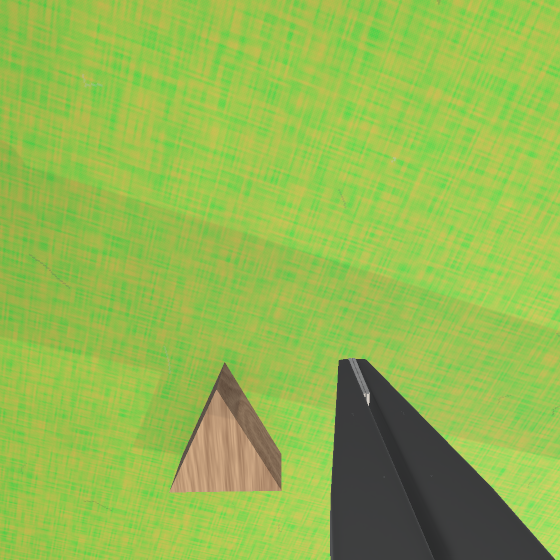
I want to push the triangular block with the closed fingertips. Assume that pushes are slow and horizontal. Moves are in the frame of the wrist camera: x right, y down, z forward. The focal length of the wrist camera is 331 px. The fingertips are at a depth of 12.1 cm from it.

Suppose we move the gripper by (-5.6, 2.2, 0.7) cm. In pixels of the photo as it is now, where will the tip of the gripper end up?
(202, 417)

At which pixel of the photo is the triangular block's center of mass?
(226, 441)

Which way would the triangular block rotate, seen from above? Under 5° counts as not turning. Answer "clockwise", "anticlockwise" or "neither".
anticlockwise
